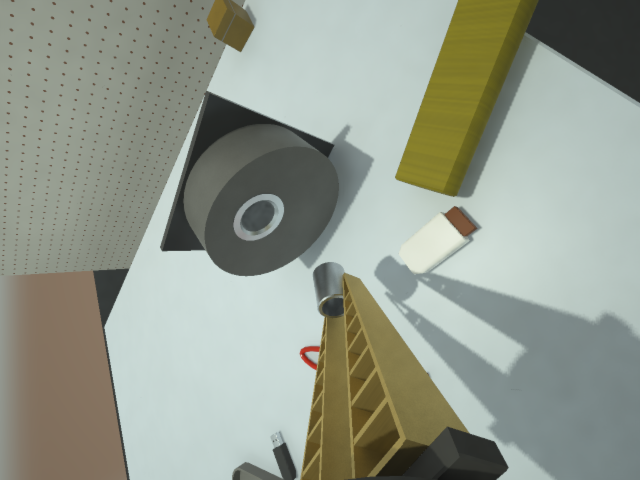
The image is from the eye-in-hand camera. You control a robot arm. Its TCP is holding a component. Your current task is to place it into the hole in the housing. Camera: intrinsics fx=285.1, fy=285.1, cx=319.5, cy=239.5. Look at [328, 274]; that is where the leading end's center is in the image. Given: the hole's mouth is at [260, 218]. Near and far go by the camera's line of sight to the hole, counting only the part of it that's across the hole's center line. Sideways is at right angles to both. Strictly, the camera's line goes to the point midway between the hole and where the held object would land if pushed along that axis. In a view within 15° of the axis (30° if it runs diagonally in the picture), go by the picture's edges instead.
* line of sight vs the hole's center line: 47°
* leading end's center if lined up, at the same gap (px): [307, 272]
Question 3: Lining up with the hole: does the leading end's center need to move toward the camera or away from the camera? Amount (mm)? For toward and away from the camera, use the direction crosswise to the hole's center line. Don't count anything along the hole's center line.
toward, 21.9 mm
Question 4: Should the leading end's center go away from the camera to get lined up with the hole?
no
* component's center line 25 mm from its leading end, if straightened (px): [353, 300]
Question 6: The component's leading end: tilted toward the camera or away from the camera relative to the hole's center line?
away
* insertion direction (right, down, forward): [-0.60, -0.60, 0.53]
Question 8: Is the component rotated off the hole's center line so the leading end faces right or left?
right
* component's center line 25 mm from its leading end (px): [334, 303]
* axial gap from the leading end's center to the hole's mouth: 58.4 mm
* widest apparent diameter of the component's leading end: 32 px
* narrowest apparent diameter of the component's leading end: 23 px
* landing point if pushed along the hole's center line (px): [282, 224]
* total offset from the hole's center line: 23.7 mm
